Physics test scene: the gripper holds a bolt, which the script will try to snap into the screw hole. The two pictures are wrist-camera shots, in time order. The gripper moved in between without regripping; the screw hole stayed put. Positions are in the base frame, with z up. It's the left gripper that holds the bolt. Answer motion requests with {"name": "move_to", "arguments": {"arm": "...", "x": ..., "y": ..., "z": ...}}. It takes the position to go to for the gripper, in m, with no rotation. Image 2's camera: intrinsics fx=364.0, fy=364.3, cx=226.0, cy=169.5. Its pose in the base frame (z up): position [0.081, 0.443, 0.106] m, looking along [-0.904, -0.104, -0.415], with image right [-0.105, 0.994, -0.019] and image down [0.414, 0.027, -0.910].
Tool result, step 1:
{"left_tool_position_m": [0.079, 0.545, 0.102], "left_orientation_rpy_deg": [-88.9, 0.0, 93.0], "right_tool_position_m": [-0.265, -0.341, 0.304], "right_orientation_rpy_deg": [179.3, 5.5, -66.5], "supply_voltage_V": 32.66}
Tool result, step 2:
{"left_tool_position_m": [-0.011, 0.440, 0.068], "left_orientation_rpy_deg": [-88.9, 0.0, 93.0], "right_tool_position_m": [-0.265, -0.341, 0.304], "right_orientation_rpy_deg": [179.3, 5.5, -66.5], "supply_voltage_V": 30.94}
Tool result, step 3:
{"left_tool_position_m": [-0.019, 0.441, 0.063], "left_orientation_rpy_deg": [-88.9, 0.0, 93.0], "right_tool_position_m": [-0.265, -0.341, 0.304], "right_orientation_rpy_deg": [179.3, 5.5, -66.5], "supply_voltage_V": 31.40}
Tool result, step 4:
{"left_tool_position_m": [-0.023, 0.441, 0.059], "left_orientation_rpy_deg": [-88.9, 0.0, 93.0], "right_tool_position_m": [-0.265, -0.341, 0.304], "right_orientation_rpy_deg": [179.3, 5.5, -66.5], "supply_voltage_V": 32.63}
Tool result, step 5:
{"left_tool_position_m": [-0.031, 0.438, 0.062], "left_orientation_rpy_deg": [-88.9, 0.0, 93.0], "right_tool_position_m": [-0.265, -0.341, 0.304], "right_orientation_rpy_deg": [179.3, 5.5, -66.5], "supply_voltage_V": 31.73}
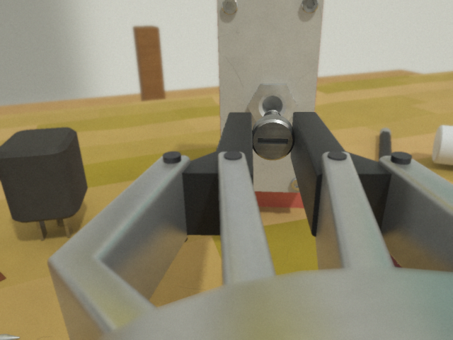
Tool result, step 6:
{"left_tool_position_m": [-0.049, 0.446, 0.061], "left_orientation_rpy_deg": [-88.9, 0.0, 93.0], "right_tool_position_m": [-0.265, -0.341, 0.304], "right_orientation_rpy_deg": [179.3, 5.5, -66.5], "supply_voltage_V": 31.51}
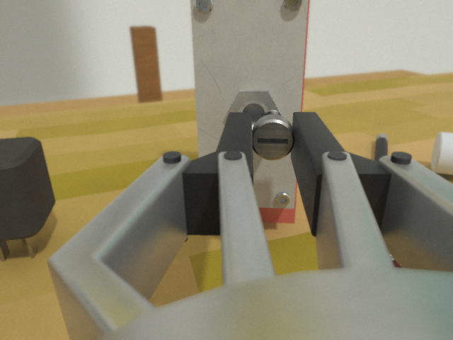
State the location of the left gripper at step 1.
[0.079, 0.545, 0.102]
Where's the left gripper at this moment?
[-0.049, 0.446, 0.061]
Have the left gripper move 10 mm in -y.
{"name": "move_to", "arguments": {"arm": "left", "x": -0.049, "y": 0.436, "z": 0.061}}
